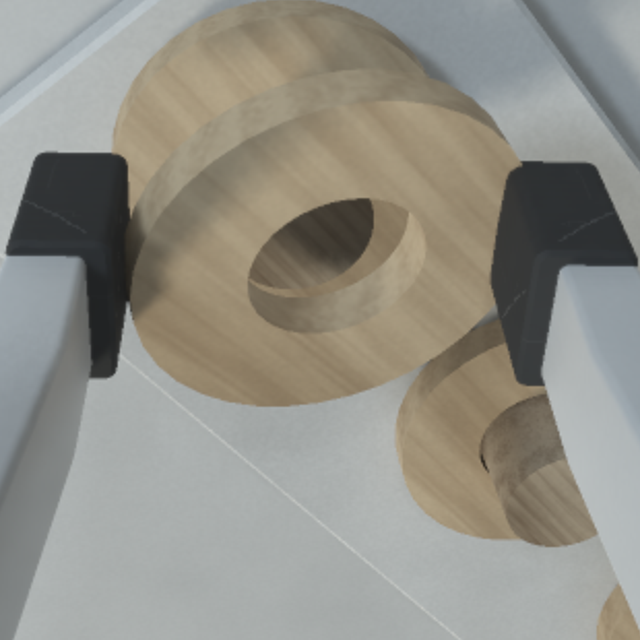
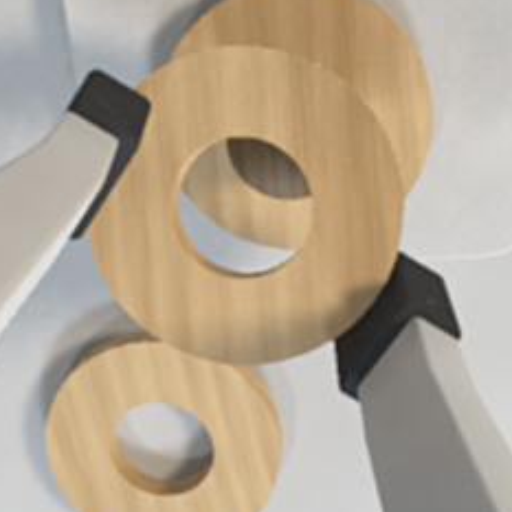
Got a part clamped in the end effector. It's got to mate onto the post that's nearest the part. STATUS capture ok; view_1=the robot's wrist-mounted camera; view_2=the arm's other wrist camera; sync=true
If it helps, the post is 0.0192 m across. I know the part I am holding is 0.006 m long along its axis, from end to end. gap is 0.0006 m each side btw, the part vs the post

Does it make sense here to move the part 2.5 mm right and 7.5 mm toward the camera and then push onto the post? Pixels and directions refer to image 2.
Not yet. Swing the part's rear end 5° right and 10° away from the camera, pivoting on its leading end. Then make that move, and push it straight on.
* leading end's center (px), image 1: (322, 233)
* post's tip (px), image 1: (298, 227)
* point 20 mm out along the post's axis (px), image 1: (325, 330)
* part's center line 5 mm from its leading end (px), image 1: (336, 264)
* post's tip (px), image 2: (287, 141)
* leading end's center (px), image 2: (247, 203)
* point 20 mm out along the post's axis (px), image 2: (275, 177)
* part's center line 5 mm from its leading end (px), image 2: (241, 207)
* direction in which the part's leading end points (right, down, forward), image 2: [0.13, -0.11, 0.99]
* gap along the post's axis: 12.6 mm
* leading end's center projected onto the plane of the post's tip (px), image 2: (256, 179)
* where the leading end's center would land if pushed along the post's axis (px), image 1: (305, 173)

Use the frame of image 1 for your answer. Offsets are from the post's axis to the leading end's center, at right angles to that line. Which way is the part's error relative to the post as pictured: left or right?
Right

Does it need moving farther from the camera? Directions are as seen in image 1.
Yes.
